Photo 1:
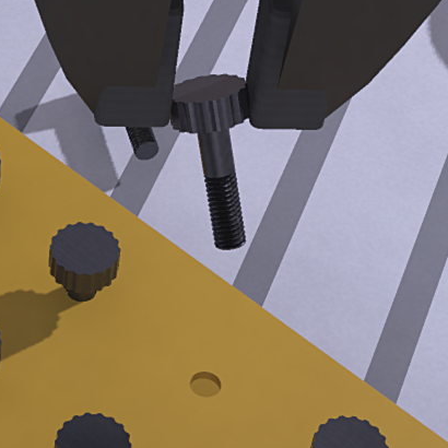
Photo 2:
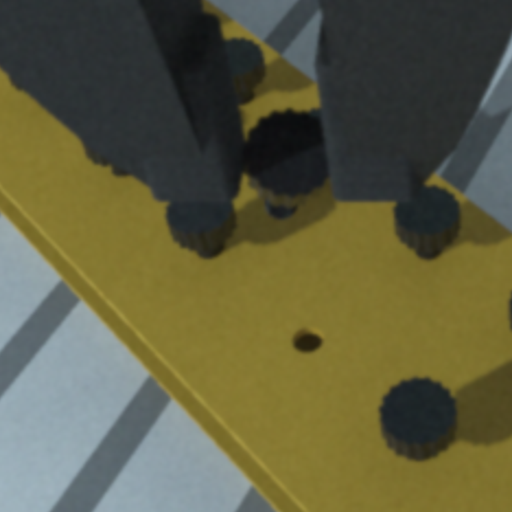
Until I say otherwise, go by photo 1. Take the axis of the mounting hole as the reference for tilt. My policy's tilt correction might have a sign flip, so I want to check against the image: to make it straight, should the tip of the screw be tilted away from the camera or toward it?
The tip should be tilted away from the camera.

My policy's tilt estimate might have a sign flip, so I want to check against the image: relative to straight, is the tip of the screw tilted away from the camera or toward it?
The tip is tilted toward the camera.

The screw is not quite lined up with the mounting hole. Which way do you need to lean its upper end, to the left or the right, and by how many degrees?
To the right, 17°

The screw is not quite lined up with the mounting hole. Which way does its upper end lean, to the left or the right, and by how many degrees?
To the left, 17°
